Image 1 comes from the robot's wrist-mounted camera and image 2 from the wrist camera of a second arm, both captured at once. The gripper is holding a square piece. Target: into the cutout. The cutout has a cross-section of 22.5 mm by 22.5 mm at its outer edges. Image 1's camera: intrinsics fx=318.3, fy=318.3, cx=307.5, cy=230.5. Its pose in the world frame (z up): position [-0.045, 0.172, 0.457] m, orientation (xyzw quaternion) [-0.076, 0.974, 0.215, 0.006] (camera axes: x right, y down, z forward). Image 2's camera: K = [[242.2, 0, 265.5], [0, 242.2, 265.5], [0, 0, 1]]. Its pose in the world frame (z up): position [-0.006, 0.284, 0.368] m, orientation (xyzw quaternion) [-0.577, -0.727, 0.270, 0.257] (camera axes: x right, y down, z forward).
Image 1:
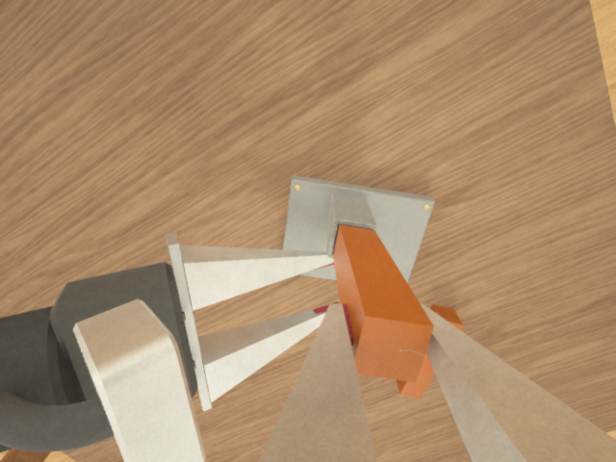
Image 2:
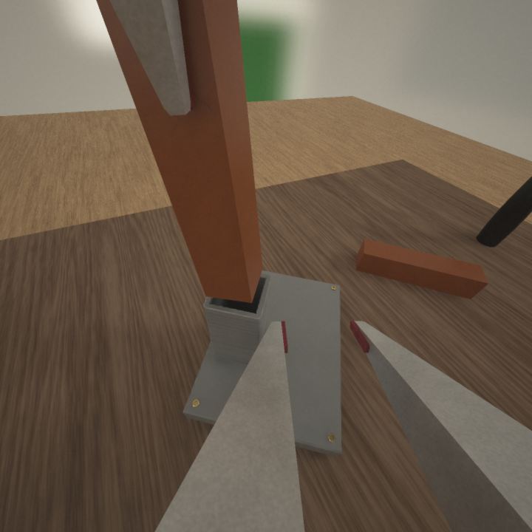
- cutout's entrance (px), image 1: (351, 242)
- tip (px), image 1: (353, 243)
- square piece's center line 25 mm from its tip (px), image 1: (358, 259)
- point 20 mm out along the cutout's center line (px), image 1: (354, 257)
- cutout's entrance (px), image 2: (239, 289)
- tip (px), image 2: (235, 281)
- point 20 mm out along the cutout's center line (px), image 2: (238, 261)
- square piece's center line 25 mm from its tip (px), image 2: (226, 241)
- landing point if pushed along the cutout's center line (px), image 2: (235, 288)
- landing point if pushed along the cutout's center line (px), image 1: (352, 239)
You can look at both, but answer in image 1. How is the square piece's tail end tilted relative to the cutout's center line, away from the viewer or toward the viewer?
toward
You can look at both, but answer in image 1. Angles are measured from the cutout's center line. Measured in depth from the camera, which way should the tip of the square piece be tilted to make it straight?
Toward the camera
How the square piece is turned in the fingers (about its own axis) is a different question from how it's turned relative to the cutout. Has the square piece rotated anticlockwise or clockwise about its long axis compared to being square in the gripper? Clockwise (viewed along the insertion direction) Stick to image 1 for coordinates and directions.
clockwise
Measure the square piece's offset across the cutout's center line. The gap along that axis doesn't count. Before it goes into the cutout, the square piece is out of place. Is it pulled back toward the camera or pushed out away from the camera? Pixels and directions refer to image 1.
Pulled back
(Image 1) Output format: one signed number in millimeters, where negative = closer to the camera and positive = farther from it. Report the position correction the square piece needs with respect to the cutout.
1.6
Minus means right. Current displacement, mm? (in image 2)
1.7 mm
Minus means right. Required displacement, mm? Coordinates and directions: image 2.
-1.7 mm
